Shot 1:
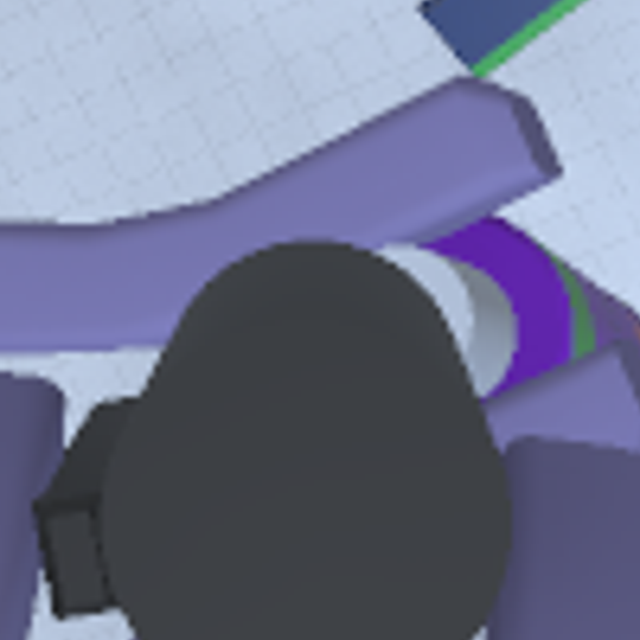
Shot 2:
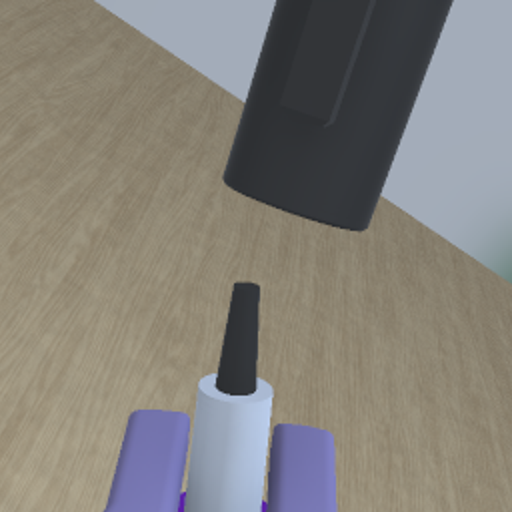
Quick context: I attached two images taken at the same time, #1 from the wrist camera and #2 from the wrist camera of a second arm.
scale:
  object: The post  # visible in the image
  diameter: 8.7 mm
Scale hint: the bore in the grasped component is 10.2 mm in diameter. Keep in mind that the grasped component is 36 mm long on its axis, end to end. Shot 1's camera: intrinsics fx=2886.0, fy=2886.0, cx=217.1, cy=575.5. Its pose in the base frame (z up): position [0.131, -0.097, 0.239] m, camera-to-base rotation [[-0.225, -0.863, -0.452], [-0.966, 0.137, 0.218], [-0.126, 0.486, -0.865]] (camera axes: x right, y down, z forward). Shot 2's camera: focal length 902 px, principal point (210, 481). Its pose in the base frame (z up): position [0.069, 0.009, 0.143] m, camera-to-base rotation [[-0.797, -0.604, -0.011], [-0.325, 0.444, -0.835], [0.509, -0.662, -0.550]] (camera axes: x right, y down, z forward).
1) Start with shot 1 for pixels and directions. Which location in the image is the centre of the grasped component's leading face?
(312, 390)
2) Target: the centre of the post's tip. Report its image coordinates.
(364, 308)
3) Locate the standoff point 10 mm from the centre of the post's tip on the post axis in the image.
(328, 296)
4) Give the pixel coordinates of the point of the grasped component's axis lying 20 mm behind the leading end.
(309, 454)
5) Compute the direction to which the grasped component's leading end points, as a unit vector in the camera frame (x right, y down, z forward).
[0.04, -0.19, 0.98]
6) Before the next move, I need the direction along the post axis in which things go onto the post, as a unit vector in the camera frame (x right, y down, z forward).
[0.22, -0.03, 0.98]
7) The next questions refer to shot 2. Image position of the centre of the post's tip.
(246, 285)
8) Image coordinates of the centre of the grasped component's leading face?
(294, 205)
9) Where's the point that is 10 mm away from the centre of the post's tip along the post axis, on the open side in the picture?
(258, 181)
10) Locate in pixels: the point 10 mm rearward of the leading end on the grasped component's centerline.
(332, 91)
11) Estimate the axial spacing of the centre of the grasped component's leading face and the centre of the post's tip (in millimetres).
9
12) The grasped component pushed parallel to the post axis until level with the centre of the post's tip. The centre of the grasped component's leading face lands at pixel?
(282, 297)
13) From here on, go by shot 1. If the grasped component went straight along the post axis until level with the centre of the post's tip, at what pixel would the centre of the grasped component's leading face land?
(344, 395)
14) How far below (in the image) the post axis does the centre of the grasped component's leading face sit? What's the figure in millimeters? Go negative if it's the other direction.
4
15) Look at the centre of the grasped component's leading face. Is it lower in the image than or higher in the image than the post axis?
Lower
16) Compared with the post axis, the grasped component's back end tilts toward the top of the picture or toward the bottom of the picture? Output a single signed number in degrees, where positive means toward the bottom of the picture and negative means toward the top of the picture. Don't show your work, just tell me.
9
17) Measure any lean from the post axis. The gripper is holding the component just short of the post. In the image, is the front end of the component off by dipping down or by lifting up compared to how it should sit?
up
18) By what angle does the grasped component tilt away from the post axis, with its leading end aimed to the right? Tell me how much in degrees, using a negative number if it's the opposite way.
-10
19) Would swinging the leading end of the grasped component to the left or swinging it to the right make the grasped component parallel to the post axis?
Right
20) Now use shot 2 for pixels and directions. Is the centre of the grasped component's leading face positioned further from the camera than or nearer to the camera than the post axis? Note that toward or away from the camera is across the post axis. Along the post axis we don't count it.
Nearer
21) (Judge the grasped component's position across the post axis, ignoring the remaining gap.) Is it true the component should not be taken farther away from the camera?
No
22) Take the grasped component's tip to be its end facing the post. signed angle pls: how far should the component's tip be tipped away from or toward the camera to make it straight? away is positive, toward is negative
+6°
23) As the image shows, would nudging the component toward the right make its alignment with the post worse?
Yes
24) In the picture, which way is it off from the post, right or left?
right
